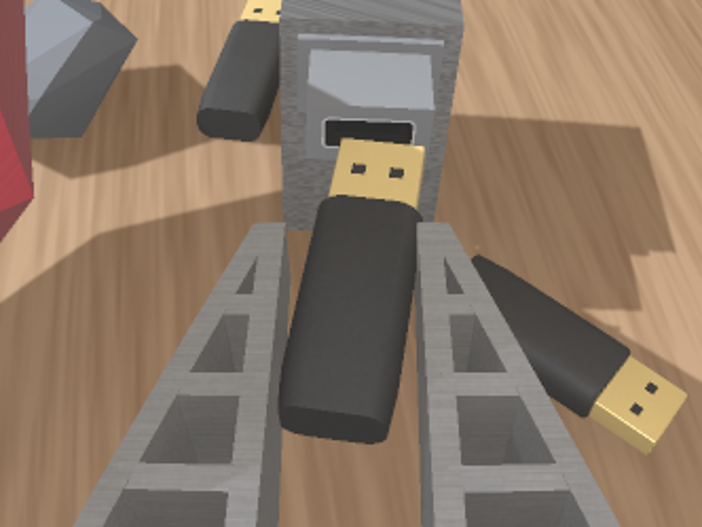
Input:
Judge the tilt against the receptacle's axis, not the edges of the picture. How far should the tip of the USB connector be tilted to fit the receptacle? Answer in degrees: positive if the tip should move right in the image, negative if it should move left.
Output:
-8.6°

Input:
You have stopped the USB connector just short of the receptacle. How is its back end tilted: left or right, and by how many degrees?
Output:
Left, 8.6°

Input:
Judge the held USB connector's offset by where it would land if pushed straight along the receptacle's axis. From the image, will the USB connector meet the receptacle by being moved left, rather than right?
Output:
Yes

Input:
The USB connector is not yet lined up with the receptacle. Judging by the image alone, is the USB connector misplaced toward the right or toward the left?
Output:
Toward the right

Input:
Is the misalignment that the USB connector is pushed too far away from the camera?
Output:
Yes

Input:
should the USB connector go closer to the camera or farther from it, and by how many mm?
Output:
closer to the camera, 0.9 mm

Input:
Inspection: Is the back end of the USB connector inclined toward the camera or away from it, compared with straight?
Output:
The back end is inclined 4.7° away from the camera.

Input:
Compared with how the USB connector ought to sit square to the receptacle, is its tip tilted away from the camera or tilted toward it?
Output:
Toward it

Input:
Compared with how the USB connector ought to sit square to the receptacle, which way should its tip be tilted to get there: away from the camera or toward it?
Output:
Away from the camera

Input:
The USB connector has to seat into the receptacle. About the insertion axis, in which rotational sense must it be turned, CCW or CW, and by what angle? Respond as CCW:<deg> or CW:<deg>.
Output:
CW:3.1

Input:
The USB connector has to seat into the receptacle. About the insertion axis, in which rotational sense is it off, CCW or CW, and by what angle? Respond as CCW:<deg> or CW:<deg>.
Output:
CCW:3.1
